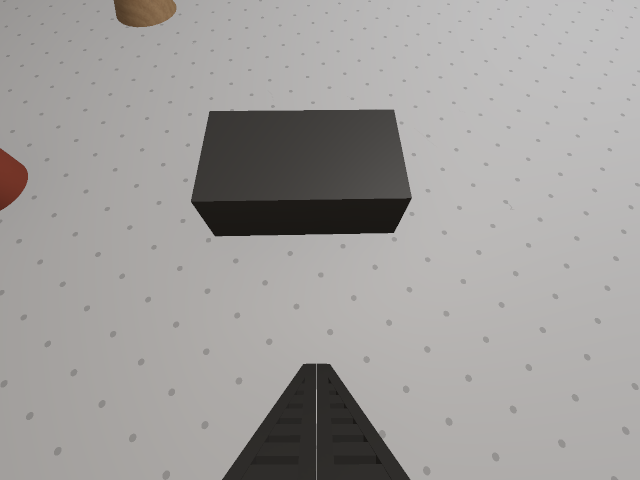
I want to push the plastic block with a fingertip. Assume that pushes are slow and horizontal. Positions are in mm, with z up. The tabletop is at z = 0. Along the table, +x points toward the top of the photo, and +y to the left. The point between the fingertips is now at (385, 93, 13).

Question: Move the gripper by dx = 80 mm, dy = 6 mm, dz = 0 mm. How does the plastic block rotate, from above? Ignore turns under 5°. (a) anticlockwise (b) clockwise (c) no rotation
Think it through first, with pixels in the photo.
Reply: The push goes from (316, 382) to (304, 191).
In the photo, it goes mostly up.
The center of mass is at (303, 173).
The push's line passes through the center of mass.
Pushing up, through the center of mass, slides it with almost no turn.
Answer: c
